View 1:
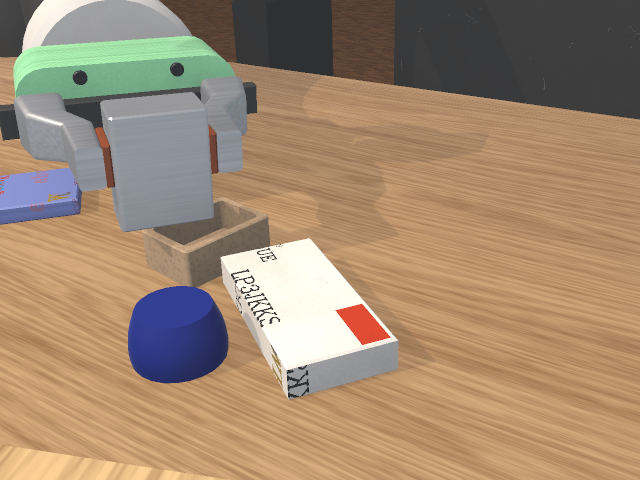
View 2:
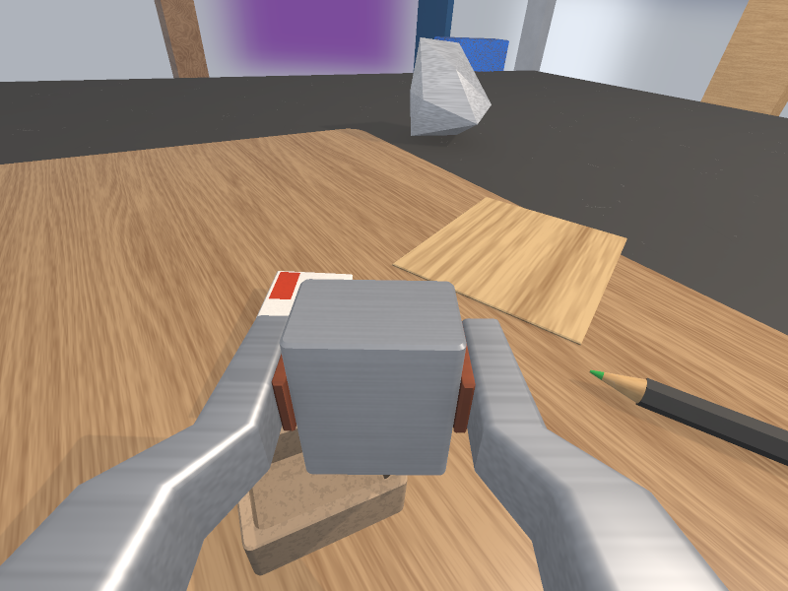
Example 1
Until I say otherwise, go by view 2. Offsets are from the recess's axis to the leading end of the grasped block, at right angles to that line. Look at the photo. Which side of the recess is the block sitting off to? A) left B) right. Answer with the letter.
B
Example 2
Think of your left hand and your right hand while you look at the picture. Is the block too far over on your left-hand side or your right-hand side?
It's too far over on the right-hand side.
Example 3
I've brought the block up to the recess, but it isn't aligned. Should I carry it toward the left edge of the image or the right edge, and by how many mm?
The left edge, 13.9 mm
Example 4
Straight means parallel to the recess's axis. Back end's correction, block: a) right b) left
a
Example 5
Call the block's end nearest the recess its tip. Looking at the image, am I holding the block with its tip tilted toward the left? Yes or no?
No
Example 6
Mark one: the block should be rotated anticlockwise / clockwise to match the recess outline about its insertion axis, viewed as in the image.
anticlockwise
